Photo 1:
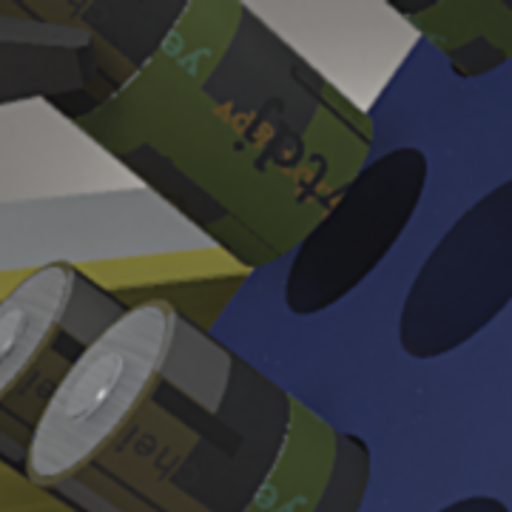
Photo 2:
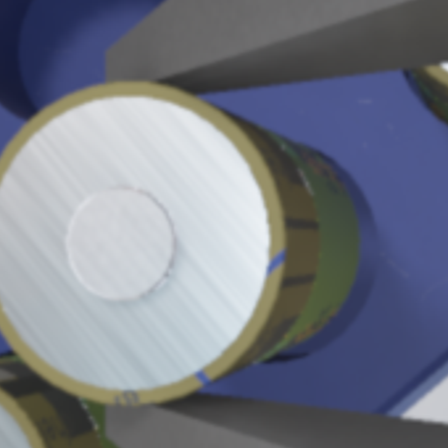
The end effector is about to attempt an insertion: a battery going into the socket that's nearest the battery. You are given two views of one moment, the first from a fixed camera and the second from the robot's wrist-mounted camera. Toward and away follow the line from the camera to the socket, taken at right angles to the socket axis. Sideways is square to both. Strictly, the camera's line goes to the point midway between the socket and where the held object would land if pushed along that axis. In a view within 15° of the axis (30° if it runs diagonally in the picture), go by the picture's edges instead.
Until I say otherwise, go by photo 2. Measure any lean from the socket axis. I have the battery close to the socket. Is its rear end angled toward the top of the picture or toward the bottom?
Bottom

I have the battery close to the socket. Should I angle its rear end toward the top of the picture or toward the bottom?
Top

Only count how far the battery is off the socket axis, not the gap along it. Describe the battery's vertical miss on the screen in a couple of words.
Too far up

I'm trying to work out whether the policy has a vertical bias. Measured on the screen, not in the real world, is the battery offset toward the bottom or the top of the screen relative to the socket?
Top
